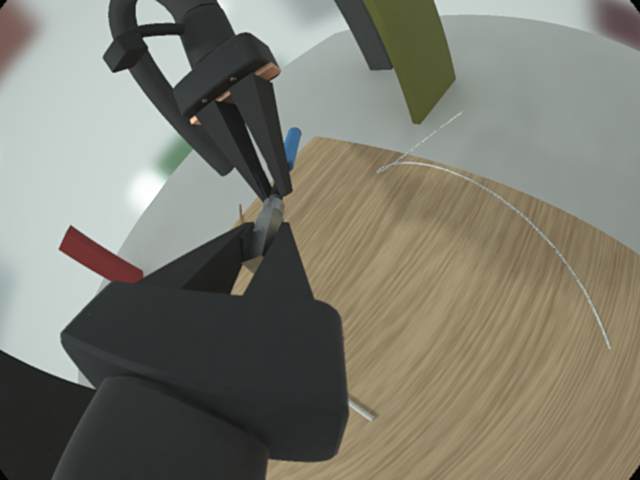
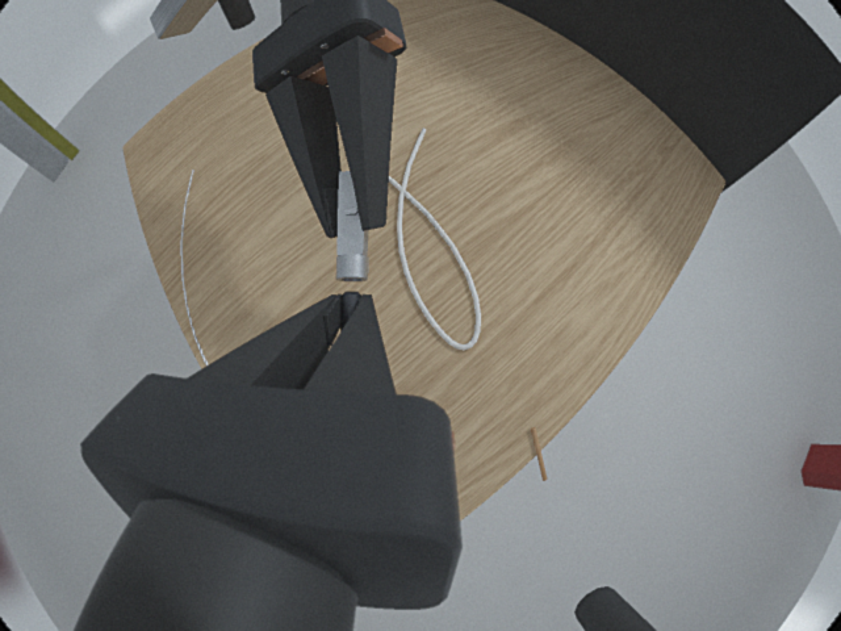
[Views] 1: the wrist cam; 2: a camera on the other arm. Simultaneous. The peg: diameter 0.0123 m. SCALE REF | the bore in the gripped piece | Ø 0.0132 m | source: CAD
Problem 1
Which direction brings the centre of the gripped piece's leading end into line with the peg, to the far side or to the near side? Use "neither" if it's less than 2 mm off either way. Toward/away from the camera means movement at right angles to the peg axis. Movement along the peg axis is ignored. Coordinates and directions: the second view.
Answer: neither

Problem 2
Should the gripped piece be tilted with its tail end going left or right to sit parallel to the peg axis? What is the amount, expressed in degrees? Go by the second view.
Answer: 0°
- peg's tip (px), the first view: [275, 201]
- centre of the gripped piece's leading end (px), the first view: [274, 205]
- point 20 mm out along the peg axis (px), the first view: [271, 215]
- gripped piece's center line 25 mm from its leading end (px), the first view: [269, 225]
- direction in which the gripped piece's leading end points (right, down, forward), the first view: [0.02, -0.72, 0.70]
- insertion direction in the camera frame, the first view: [0.02, -0.72, 0.70]
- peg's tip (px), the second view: [351, 291]
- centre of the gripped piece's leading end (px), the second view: [351, 279]
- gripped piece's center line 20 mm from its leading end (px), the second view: [352, 246]
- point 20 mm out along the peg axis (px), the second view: [352, 258]
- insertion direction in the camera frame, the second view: [0.00, 1.00, -0.05]
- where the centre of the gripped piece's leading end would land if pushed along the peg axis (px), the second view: [351, 291]
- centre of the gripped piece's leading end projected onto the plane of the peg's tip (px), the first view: [275, 201]
